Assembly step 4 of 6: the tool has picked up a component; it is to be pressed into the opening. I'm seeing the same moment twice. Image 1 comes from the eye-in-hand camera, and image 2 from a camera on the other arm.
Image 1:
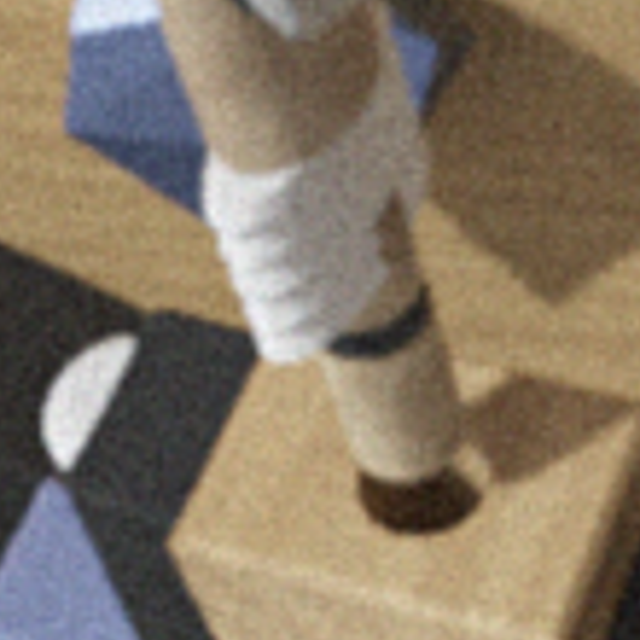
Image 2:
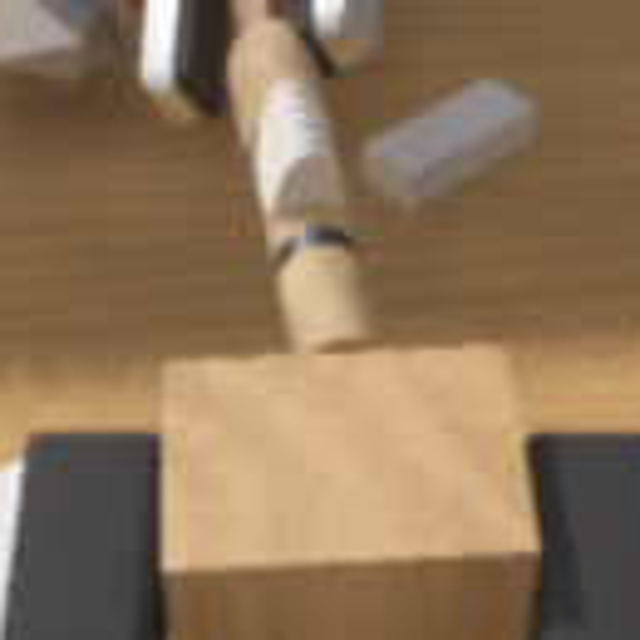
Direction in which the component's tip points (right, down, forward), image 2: [0.16, 0.63, -0.76]
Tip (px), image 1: (412, 435)
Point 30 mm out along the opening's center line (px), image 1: (318, 132)
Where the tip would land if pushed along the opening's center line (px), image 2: (346, 419)
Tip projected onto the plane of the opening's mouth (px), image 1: (424, 476)
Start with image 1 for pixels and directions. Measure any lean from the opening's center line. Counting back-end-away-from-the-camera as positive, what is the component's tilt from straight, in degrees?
9 degrees
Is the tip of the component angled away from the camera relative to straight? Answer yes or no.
no
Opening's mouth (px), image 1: (423, 477)
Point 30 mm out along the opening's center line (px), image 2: (322, 117)
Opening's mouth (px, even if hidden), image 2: (346, 418)
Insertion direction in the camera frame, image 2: [0.06, 0.71, -0.70]
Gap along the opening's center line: 4.4 mm
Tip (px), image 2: (342, 369)
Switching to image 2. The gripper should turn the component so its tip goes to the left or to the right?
So the tip goes to the left.
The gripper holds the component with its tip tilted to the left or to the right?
The tip is tilted to the right.
